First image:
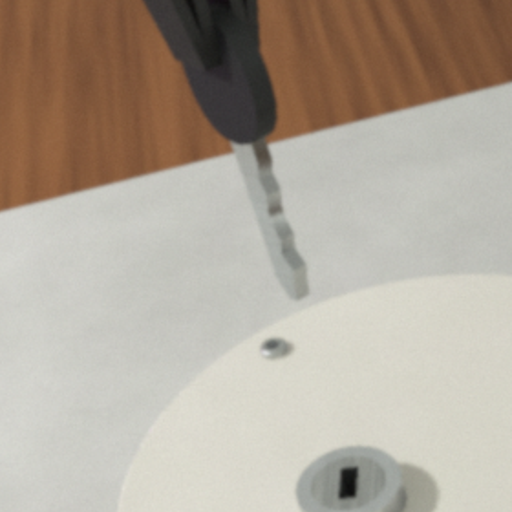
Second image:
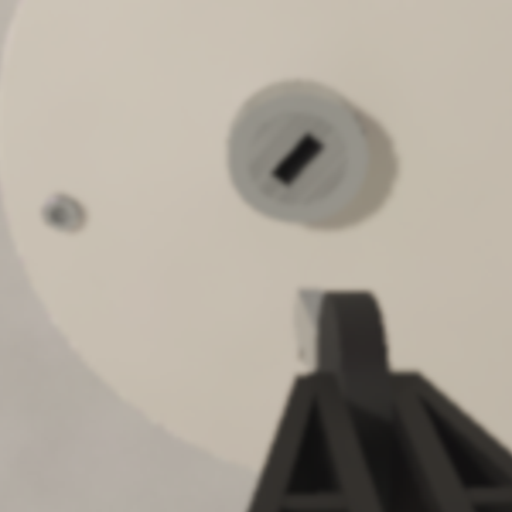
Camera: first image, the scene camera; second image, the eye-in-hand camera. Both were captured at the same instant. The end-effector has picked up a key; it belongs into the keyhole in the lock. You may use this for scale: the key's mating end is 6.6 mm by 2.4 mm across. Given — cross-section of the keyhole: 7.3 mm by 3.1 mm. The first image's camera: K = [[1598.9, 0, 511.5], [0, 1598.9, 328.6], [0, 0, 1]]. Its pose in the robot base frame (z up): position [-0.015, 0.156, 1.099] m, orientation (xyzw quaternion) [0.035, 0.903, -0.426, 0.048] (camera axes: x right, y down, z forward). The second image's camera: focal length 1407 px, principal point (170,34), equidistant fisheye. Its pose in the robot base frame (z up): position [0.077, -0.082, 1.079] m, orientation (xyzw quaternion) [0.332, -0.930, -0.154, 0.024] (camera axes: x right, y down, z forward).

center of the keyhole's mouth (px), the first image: (348,482)
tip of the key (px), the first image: (300,296)
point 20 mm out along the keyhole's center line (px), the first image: (325,393)
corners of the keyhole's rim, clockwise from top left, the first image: (340,468), (358,466), (356,497), (338,499)
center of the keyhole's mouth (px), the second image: (297,159)
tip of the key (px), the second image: (305,314)
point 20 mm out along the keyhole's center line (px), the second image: (302,228)
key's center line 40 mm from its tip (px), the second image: (357,442)
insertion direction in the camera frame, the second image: [0.06, -0.30, 0.95]
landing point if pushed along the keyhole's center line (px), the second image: (296,160)
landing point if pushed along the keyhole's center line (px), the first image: (348,483)
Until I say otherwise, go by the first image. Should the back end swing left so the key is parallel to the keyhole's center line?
no
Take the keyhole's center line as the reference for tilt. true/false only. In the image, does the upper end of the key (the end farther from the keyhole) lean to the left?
true
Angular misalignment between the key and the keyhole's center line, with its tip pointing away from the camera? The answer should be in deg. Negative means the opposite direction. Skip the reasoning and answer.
-15
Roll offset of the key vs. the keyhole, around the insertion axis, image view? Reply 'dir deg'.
ccw 39
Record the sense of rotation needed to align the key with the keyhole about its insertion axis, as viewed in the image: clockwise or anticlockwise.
clockwise
